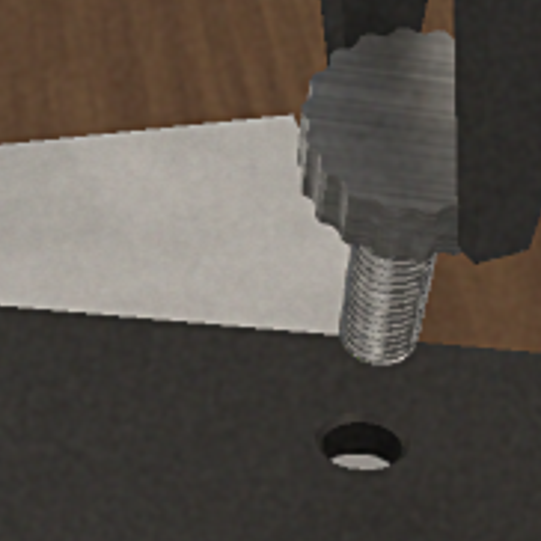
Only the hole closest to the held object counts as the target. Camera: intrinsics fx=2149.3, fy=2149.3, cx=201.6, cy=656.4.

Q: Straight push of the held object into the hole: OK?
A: No. Swing the held object's back end 3° left and 23° away from the camera, pivoting on its leading end. Move the held object 1.0 mm left and 2.2 mm away from the camera. Then guide it straight in.
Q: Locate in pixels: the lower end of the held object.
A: (378, 333)
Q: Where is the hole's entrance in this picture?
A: (362, 440)
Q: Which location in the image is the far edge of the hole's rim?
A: (364, 416)
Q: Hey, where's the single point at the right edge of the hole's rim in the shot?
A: (402, 443)
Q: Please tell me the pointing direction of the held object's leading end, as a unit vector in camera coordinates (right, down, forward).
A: [-0.02, 0.41, 0.91]
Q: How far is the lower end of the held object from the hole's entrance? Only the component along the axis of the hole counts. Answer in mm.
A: 21.1 mm
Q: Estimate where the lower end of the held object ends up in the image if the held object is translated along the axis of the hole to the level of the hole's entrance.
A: (368, 449)
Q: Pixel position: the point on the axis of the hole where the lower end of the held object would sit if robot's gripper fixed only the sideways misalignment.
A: (372, 324)
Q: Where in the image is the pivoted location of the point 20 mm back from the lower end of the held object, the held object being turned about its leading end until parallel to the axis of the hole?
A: (389, 212)
